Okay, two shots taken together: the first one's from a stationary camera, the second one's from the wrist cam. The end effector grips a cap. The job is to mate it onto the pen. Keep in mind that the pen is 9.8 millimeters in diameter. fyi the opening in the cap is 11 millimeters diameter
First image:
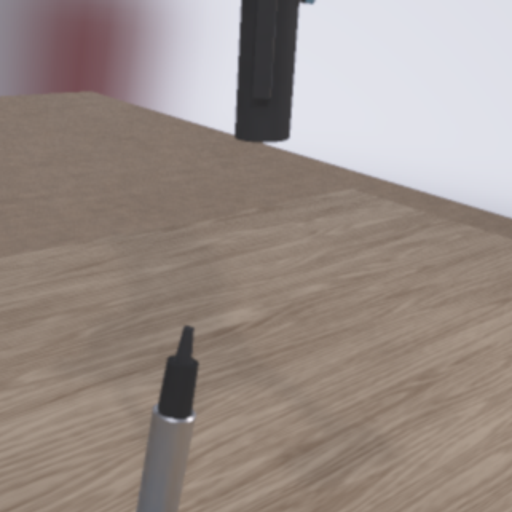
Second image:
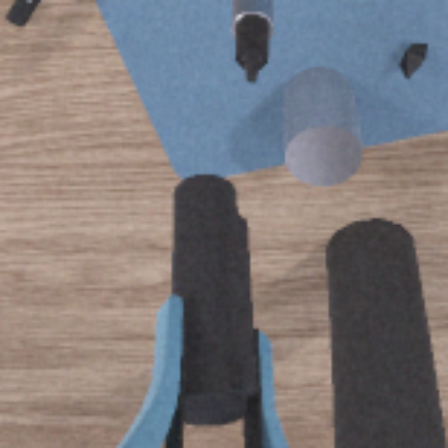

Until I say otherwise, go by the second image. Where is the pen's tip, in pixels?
[251, 78]
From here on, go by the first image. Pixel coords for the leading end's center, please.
[261, 138]
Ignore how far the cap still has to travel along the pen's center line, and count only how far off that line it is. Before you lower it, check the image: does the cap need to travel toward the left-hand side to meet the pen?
Yes
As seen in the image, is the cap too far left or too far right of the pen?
Too far right
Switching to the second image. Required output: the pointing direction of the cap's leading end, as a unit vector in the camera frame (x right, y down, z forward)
[-0.02, -0.77, 0.64]
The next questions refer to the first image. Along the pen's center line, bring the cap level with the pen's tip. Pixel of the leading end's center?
[225, 328]
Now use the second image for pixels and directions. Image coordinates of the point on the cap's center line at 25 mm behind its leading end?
[206, 292]
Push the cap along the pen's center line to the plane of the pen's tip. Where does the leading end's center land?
[216, 63]
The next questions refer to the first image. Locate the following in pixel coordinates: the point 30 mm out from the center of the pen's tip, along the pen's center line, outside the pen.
[207, 219]
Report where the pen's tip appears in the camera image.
[188, 327]
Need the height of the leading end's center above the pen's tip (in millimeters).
51.1
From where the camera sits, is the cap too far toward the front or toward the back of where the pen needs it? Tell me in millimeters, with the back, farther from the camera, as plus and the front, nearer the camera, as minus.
+4.0 mm
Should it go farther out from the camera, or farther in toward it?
Farther in toward the camera, 4.0 mm.
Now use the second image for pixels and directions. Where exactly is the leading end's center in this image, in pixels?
[205, 194]
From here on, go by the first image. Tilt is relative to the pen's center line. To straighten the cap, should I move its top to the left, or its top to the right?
Top to the right
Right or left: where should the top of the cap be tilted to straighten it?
right
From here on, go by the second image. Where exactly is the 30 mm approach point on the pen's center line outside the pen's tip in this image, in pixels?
[250, 149]
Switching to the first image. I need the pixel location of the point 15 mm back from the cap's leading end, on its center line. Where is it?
[265, 74]
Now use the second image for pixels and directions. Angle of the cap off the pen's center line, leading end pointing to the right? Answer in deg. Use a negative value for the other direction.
-4
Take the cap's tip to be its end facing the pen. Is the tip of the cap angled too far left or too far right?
Too far left
